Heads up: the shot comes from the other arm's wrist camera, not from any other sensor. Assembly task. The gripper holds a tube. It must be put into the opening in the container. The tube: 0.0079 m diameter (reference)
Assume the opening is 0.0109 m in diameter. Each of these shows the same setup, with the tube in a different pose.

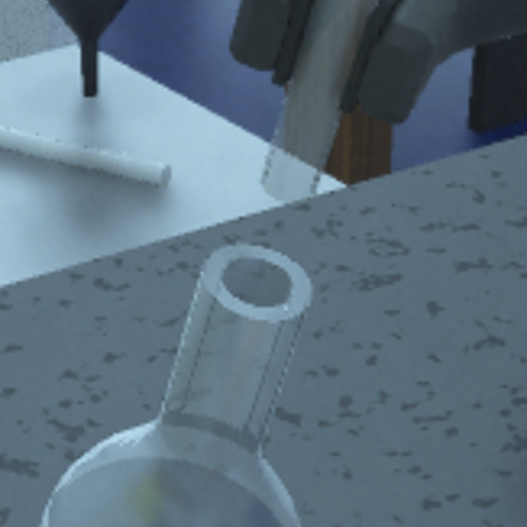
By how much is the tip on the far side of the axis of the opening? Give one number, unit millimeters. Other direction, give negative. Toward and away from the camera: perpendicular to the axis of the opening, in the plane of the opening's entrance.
0.0
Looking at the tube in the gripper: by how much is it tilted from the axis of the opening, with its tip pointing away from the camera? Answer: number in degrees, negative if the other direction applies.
0
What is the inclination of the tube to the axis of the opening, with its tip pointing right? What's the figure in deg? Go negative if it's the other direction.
0
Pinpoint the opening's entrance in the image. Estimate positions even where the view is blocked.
(257, 281)
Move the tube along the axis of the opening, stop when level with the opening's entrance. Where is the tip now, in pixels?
(257, 281)

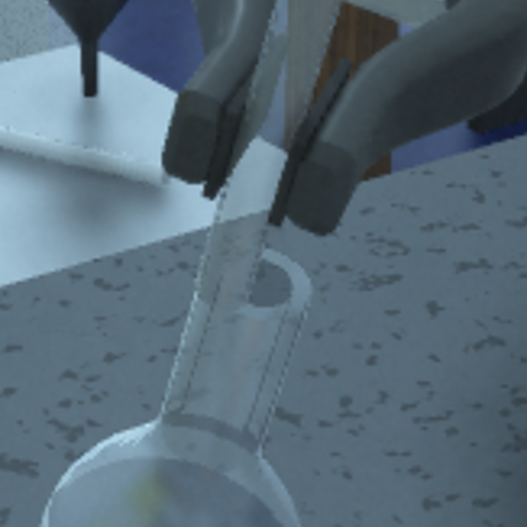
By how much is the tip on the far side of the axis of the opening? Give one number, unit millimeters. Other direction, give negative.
-4.5
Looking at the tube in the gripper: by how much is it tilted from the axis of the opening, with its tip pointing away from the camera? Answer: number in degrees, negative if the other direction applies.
0
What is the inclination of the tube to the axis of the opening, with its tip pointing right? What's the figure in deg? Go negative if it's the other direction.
0
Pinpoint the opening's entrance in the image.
(257, 281)
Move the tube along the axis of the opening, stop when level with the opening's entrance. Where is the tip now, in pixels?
(221, 291)

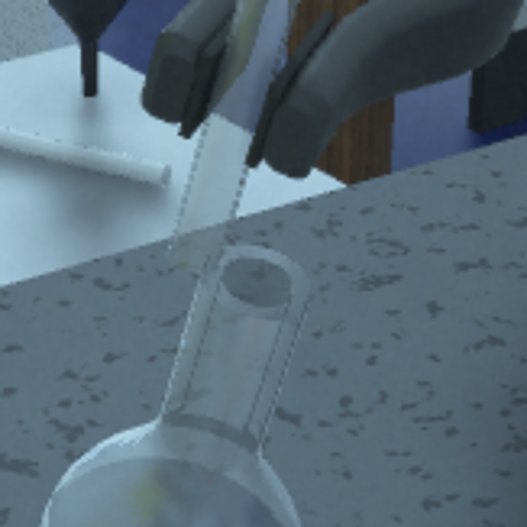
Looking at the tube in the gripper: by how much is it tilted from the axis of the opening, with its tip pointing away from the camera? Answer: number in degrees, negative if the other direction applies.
-15
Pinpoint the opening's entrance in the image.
(257, 281)
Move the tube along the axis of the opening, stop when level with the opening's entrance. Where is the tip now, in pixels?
(191, 267)

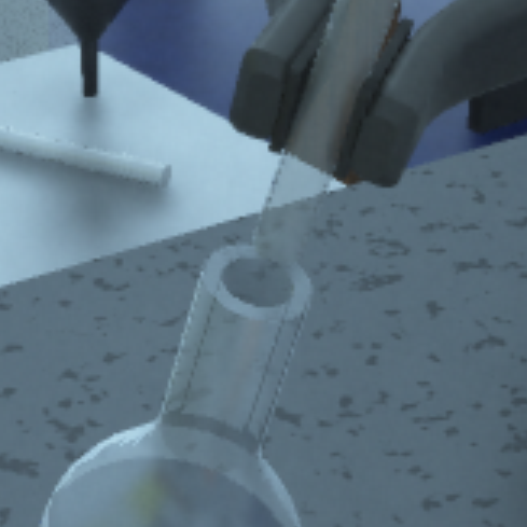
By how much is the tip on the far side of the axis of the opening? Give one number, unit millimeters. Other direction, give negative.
7.1
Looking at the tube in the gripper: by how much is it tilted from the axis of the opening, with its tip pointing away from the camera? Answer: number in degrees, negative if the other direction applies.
-2
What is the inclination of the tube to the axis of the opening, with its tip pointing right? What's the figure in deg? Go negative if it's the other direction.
-2
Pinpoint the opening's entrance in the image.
(257, 281)
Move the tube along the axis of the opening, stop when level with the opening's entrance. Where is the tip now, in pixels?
(274, 255)

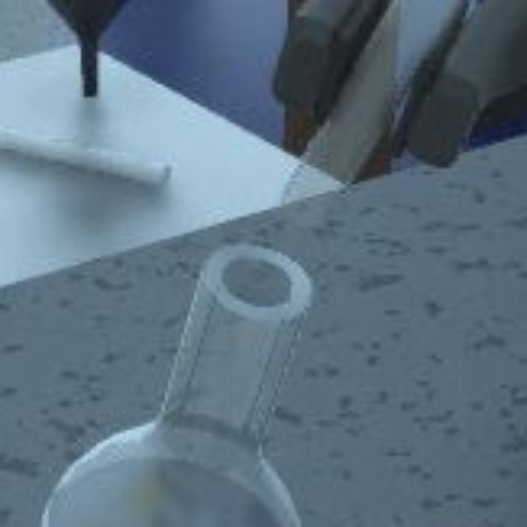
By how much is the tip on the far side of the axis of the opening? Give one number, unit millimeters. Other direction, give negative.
6.1
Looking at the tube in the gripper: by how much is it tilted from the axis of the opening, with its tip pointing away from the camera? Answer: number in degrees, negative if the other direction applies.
2
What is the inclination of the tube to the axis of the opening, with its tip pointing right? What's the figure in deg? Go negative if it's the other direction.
-10
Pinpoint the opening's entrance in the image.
(257, 281)
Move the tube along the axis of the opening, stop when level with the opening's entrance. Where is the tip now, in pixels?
(286, 263)

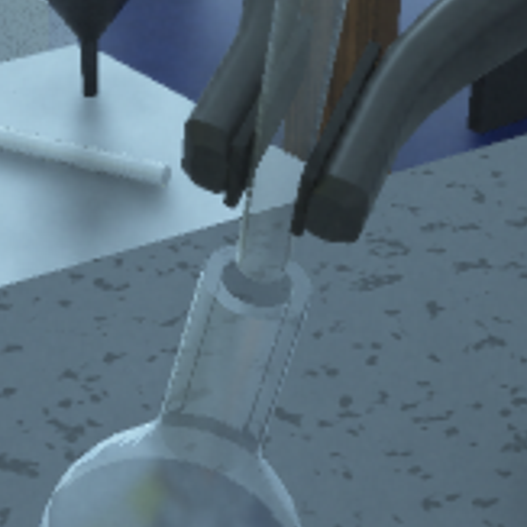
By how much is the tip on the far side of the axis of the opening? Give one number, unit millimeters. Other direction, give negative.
0.1
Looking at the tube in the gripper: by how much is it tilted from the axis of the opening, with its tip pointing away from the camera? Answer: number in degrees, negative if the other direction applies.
23
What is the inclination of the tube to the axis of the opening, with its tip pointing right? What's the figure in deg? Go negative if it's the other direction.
3
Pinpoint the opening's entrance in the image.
(257, 281)
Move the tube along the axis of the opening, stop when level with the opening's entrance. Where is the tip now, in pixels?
(256, 280)

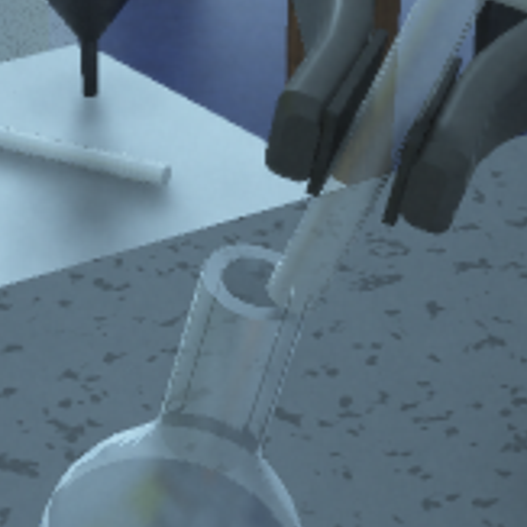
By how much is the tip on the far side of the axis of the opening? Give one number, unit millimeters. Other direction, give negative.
-3.9
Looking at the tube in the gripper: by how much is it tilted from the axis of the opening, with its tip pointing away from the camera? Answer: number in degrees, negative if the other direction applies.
-9
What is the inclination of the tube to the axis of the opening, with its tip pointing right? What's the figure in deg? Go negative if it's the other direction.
-9
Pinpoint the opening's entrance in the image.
(257, 281)
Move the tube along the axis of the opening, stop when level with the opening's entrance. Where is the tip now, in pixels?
(287, 309)

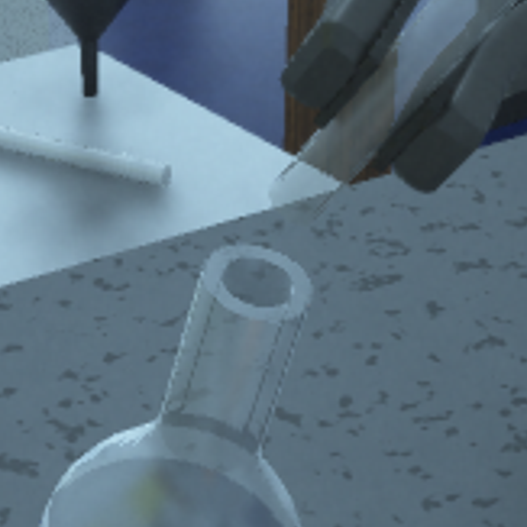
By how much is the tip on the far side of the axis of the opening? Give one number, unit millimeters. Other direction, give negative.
1.0
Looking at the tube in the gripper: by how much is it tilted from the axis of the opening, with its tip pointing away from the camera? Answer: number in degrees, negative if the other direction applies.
10
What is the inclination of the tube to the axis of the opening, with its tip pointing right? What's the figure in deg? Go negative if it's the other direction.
-17
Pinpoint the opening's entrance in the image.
(257, 281)
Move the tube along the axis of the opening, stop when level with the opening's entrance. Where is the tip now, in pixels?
(268, 280)
